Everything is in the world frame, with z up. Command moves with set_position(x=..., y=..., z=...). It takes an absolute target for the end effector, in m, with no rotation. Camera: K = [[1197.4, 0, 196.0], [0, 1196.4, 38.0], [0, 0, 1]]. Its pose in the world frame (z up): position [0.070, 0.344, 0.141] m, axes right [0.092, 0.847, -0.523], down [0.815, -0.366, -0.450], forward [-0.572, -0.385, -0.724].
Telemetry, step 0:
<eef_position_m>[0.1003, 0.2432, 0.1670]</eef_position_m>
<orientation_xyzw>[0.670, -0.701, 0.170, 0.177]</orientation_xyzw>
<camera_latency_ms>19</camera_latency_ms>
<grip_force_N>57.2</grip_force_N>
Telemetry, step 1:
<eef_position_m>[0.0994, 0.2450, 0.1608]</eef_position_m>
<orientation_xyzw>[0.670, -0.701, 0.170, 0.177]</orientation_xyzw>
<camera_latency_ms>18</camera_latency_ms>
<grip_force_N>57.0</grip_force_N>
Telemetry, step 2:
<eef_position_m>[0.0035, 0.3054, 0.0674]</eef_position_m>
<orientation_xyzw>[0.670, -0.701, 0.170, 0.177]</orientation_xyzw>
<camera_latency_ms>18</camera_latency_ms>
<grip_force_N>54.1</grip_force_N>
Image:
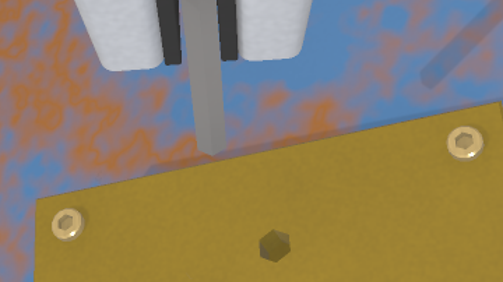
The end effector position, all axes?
[0.0035, 0.3054, 0.0674]
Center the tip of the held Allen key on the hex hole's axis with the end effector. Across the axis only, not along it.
set_position(x=0.0064, y=0.3053, z=0.0674)
